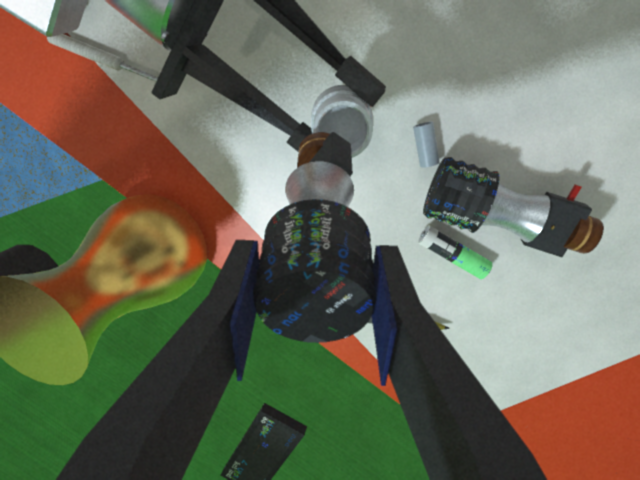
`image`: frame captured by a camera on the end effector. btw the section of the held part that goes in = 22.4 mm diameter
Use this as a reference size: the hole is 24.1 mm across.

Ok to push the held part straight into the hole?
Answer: Not yet. Tilt the held part's tail end 7.3 deg to the near side, pivoting on its leading end. Shift the held part 10.7 mm right and 8.6 mm to the near side. Then slide it straight in.
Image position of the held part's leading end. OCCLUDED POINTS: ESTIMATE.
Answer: (321, 151)
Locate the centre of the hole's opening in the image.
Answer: (342, 131)
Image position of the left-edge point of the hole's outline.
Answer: (318, 132)
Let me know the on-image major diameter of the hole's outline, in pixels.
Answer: 50 px
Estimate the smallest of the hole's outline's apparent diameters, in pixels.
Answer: 47 px
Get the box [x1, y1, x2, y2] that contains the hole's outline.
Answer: [318, 106, 367, 154]
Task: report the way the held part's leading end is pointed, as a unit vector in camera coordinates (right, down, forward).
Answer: [0.03, -0.68, 0.73]
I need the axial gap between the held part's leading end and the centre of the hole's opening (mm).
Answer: 3.8 mm
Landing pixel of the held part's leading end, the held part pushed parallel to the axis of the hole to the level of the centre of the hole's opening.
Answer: (321, 148)
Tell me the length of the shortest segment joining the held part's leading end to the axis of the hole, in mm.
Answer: 13.7 mm
